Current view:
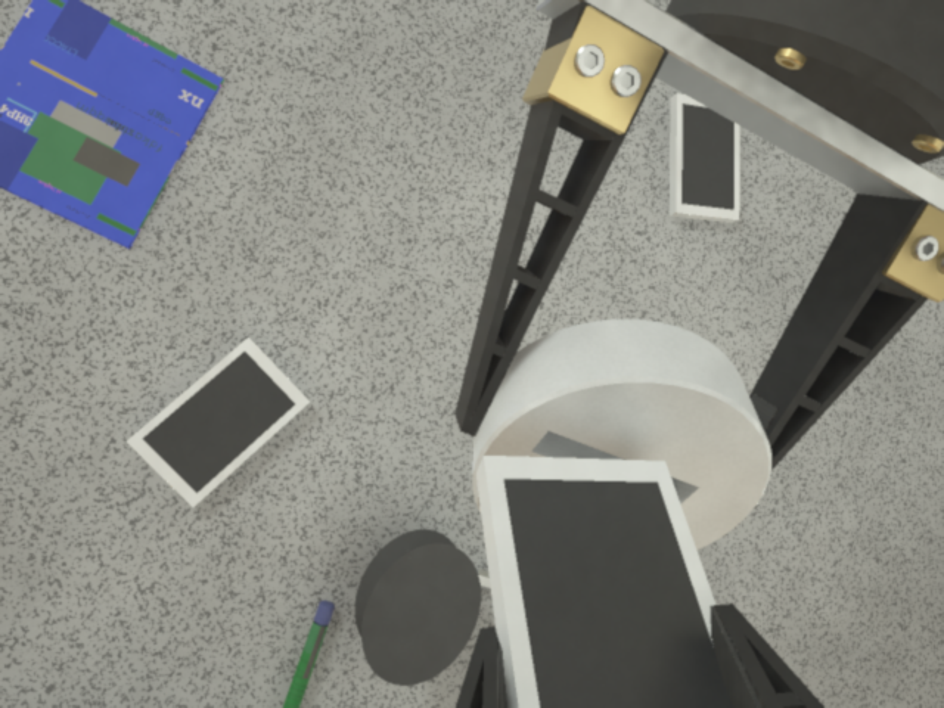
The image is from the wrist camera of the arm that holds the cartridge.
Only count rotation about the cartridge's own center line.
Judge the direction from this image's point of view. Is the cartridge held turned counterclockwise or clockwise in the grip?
Clockwise

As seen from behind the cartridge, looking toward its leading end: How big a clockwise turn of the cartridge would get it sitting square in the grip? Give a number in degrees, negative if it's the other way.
-20.4
